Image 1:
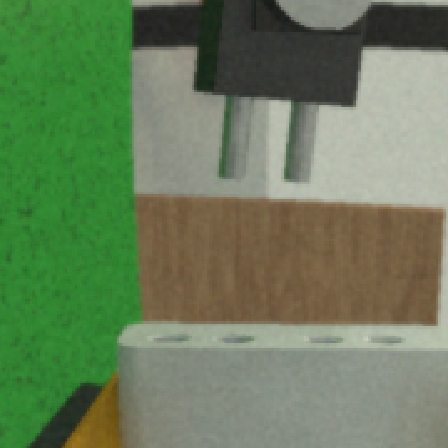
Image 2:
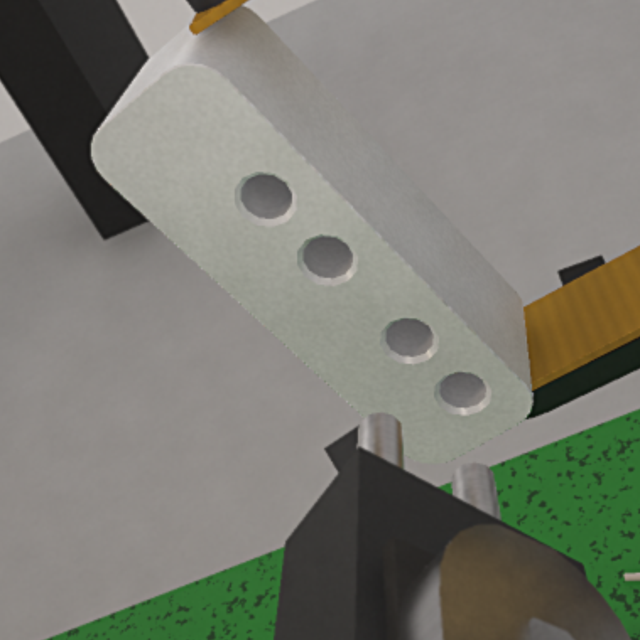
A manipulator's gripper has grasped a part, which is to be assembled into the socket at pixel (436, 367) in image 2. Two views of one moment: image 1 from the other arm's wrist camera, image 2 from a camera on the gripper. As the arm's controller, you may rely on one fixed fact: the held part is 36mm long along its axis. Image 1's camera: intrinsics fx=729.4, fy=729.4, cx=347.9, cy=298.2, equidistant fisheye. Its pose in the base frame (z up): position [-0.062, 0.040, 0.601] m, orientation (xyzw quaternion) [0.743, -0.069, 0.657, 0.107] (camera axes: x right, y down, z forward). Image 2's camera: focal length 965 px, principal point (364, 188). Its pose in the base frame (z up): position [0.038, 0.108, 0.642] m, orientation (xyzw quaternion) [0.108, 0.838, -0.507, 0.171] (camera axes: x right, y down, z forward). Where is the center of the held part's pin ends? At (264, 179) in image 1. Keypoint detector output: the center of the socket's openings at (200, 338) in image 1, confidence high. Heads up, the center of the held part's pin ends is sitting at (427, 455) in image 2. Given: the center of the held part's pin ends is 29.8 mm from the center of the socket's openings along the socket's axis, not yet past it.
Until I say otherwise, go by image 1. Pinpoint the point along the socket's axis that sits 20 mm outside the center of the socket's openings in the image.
(202, 231)
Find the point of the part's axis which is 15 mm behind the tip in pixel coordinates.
(273, 93)
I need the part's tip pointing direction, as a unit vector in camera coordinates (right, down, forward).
[-0.12, 0.95, 0.28]
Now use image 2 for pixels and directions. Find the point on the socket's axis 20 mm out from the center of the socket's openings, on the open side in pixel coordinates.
(434, 474)
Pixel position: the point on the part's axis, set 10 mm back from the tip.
(432, 520)
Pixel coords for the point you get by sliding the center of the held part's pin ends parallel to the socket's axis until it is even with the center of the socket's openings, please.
(432, 292)
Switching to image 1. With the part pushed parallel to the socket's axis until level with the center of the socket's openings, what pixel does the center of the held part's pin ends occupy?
(259, 348)
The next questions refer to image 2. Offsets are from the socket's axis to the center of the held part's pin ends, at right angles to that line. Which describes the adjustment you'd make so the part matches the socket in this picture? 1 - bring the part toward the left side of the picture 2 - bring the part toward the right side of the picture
2
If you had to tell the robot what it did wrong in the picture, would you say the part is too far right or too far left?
I'd say it's too far left.
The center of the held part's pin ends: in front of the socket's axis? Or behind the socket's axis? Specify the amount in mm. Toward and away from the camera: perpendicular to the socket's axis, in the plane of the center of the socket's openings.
13 mm in front
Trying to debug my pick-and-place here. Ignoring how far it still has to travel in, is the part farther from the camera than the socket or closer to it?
Closer
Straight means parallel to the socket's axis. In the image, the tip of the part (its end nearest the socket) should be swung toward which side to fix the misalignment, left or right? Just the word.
right
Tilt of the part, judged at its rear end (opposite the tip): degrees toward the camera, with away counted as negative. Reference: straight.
7°
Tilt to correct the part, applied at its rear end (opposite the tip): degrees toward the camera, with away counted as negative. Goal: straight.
-7°
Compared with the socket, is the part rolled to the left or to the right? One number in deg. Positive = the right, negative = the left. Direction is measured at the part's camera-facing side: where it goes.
-17
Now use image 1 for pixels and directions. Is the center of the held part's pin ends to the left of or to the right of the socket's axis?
right
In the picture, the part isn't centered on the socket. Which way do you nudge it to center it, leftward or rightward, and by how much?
Leftward, 11 mm
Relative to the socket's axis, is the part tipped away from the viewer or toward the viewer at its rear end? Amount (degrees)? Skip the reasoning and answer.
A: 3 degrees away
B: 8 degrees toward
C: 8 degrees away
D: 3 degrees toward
B
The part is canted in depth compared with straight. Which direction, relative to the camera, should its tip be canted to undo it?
Toward the camera
